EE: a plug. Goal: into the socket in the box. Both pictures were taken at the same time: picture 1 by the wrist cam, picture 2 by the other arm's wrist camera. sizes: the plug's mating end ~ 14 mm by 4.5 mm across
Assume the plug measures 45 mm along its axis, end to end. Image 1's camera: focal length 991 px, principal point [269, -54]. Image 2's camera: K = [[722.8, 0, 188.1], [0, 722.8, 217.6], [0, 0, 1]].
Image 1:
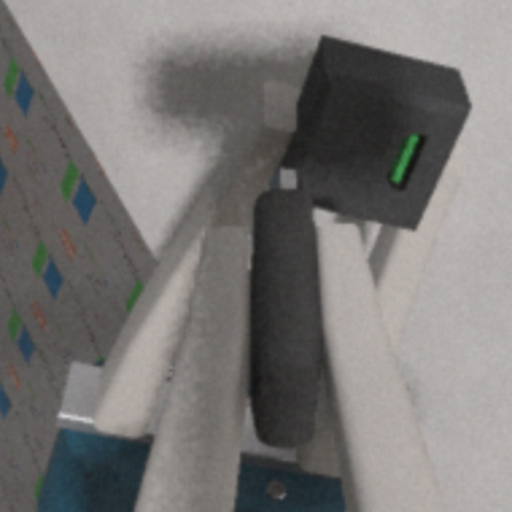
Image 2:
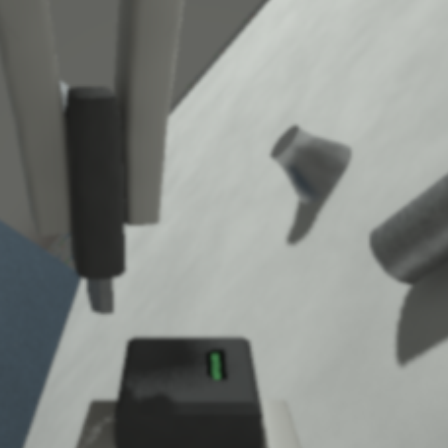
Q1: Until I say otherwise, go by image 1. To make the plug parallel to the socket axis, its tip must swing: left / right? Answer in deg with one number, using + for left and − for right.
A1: 0
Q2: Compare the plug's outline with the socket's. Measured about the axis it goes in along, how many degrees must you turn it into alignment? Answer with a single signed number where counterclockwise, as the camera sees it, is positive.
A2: -13 degrees
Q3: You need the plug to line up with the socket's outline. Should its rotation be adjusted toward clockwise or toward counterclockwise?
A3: It should be adjusted toward clockwise.
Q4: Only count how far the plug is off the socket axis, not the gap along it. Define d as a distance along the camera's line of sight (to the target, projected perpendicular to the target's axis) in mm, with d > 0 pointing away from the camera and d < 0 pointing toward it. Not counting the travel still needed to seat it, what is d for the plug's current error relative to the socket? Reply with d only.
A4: -7.9
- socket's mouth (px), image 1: [405, 162]
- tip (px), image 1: [280, 198]
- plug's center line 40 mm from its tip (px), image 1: [285, 376]
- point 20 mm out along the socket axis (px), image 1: [419, 229]
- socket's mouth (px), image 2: [216, 363]
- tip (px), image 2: [99, 301]
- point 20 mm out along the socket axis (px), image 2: [217, 282]
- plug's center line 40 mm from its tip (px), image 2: [92, 119]
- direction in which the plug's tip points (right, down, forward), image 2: [0.00, 0.95, 0.30]
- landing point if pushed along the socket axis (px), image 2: [102, 370]
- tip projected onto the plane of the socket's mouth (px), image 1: [279, 144]
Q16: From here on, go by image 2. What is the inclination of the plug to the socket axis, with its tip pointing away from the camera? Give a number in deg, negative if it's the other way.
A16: 0
